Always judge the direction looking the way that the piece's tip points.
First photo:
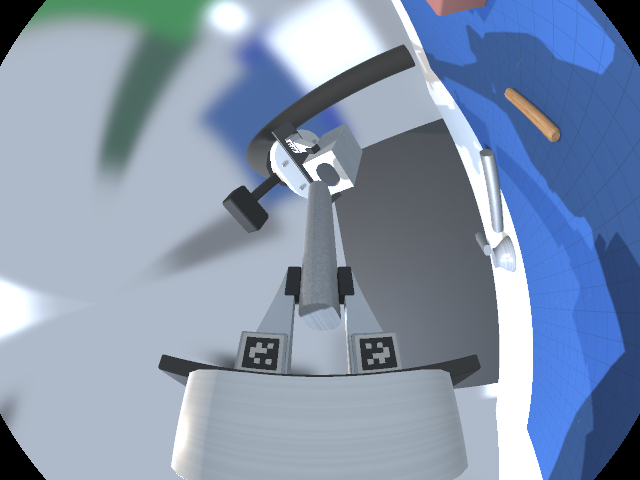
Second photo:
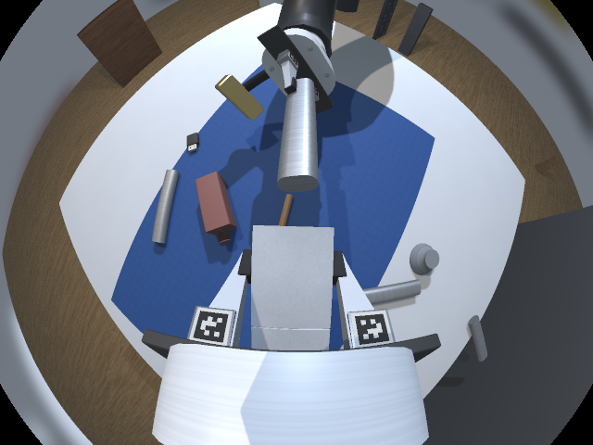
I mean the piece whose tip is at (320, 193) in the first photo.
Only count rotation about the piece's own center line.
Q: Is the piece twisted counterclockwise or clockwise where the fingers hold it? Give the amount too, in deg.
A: 19° counterclockwise
